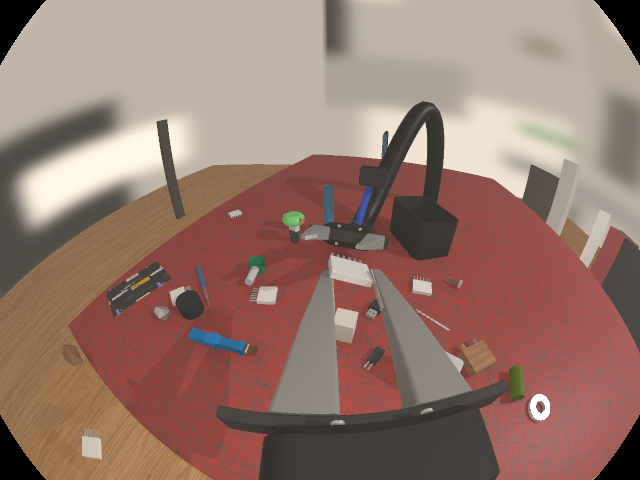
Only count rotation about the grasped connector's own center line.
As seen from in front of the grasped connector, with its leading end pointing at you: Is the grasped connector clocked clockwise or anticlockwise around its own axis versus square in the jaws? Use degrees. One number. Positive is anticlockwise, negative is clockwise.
17

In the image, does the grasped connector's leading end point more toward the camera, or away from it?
Away

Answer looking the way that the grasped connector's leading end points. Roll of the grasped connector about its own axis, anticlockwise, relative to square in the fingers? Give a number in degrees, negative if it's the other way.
-17

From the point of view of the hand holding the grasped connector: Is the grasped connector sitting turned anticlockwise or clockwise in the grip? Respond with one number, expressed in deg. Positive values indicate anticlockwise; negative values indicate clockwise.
-17

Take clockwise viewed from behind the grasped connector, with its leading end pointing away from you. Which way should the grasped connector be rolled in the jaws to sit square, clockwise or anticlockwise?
Anticlockwise
